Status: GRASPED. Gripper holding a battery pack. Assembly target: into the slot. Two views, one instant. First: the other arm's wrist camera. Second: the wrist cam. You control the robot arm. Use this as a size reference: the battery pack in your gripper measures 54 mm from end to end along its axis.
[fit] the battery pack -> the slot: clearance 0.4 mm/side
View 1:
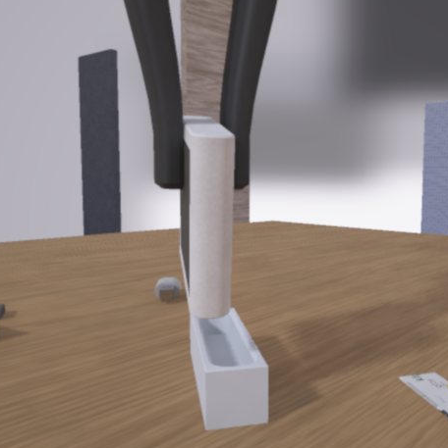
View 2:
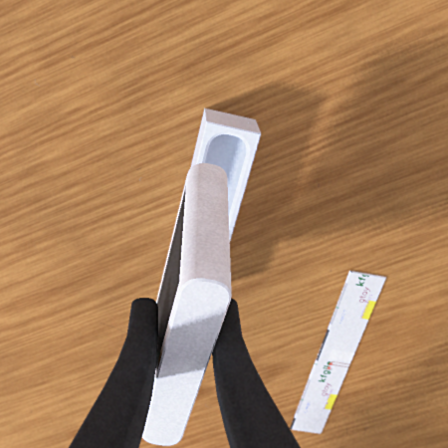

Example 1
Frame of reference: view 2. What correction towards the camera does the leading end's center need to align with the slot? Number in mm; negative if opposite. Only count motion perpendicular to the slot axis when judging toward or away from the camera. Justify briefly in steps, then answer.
View 2: leading end at x=187, y=249, slot at x=208, y=224
View 1: leading end at x=201, y=278, slot at x=222, y=333
Let g be the gap along the axis, d the offset away from view 2's camera, and s the offset to the right in view 2
s ≈ -7.5 mm
In view 2 it looks 7.5 mm out along the axis: 0.41 g + 0.91 d + 0.04 s = 7.5
In view 1 it looks 19.4 mm out along the axis: 0.96 g - 0.27 d + 0.11 s = 19.4
Solving: g = 20.8 mm, d = -0.8 mm
Answer: -0.8
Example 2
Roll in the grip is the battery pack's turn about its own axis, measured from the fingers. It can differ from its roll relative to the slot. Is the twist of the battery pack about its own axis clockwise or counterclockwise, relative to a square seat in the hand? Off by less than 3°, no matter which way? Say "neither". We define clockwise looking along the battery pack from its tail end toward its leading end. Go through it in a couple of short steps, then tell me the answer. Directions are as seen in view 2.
Across its leading end, its midline runs from x=171, y=246 to x=204, y=252
Square in the fingers, that would run from x=171, y=249 to x=204, y=249
So it's rolled about 12° clockwise
Answer: Clockwise
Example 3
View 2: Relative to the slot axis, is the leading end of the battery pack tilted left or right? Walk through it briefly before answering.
Leading end at x=187, y=249
50 mm back along its center line: x=181, y=361
If it were straight, that would be at x=188, y=336
The difference has a component of 9.0 px left
At about 3.8 px/mm, that's 9.0 / 3.8 = 2.4 mm
Its tail end leans asin(2.4 / 50) = 3° that way, so its leading end points right
Answer: Right
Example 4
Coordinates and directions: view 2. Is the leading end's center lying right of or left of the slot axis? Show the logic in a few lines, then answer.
Leading end at x=187, y=249, slot at x=208, y=224
Gap along the axis ≈ 20.9 mm
Pushed straight in, it lands at x=187, y=223
Its miss has a component of 20.7 px left
Scale that way ≈ 2.75 px/mm
Offset = 20.7 / 2.75 = 7.5 mm
Answer: Left
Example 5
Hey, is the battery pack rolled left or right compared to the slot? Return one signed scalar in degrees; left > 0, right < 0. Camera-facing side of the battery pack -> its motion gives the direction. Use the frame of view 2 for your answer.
0
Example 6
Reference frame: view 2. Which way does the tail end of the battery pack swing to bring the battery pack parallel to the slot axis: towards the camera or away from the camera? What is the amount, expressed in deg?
Towards, 10°
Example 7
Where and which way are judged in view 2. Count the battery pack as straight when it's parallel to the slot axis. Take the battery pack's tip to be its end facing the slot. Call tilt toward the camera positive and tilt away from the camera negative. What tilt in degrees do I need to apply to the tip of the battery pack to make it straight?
-10°
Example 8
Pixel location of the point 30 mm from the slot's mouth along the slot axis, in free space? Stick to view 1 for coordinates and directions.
x=222, y=252
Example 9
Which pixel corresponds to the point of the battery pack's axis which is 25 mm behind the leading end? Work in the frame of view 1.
x=202, y=211
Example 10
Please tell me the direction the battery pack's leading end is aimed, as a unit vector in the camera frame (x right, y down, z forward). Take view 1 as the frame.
[-0.07, 0.96, 0.28]
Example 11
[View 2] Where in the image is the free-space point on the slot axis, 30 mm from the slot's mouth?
x=211, y=263
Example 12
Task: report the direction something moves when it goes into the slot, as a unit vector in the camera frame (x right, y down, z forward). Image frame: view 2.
[0.00, -0.50, 0.87]
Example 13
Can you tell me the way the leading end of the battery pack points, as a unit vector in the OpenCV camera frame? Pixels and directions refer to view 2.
[0.04, -0.64, 0.76]
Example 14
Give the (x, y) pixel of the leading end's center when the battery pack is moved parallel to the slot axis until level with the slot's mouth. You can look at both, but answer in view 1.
x=202, y=335
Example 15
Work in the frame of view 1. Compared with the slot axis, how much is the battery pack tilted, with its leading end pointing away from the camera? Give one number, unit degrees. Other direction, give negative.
11
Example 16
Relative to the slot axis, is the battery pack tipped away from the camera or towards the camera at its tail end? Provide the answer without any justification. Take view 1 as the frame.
Towards
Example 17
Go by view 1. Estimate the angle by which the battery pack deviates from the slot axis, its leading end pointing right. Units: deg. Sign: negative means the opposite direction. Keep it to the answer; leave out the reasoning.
-1
